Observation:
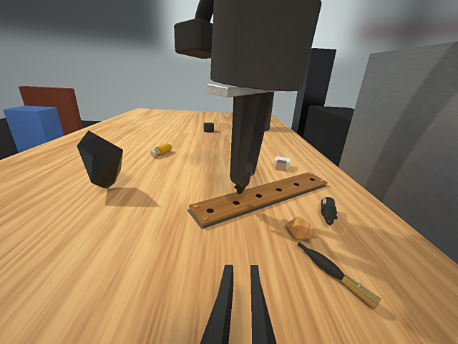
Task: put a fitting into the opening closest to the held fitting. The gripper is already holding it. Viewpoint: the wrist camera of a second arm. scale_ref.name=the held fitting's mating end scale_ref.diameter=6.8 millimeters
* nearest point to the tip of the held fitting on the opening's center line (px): x=237, y=194
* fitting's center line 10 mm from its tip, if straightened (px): x=240, y=185
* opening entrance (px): x=236, y=202
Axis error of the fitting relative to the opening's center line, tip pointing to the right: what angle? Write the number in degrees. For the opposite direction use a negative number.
-3
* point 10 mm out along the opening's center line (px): x=237, y=195
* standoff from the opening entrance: 10.7 mm
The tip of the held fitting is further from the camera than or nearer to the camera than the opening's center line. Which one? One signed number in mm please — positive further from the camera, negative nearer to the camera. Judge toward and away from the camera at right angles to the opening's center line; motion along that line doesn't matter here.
+3.5
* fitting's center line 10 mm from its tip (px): x=240, y=187
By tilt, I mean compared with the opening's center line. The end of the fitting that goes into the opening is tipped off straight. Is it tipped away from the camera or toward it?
away
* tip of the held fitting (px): x=239, y=193
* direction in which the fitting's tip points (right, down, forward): [-0.10, 0.67, 0.74]
